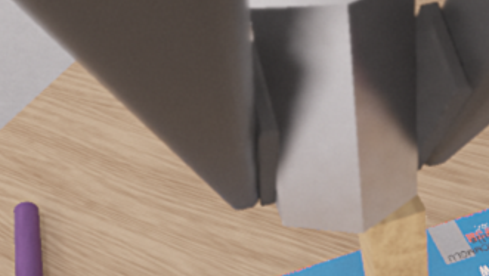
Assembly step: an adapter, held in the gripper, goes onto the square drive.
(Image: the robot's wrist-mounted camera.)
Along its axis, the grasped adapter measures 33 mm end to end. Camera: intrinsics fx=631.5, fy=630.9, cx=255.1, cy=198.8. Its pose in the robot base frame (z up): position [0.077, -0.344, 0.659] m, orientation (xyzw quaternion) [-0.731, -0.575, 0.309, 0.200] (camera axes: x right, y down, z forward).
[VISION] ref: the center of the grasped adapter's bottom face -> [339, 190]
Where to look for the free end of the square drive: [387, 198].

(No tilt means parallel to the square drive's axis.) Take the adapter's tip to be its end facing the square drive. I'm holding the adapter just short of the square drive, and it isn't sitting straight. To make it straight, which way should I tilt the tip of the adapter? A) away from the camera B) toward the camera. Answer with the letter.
A
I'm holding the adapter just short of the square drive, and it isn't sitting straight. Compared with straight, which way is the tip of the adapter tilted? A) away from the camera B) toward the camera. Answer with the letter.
B
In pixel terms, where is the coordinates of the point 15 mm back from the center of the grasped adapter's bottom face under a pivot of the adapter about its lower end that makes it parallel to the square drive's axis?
[326, 118]
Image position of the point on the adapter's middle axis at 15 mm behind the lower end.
[331, 103]
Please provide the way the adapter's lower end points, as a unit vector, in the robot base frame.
[0.22, -0.10, -0.97]
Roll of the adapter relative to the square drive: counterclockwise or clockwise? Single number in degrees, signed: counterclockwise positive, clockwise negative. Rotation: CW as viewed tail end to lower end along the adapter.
0
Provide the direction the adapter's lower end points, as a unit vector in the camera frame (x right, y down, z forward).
[0.15, 0.81, 0.57]
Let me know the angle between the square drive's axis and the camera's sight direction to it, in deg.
41
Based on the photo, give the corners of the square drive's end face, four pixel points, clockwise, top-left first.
[349, 187], [404, 169], [427, 210], [368, 229]
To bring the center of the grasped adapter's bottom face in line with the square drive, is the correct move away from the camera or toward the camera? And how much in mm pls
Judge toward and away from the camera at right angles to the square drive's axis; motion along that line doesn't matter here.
1 mm away
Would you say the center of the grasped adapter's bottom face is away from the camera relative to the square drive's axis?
no
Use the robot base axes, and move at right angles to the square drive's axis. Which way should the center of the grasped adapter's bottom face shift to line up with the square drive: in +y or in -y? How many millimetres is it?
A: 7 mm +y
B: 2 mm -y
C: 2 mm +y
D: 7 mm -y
A
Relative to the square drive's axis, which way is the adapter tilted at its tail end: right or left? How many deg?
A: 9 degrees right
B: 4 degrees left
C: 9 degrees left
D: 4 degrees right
D
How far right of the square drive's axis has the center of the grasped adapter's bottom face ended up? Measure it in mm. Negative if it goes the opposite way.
-7
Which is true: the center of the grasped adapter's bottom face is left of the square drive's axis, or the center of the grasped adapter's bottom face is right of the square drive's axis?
left
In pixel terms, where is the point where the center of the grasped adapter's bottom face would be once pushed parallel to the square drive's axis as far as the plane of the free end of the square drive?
[343, 210]
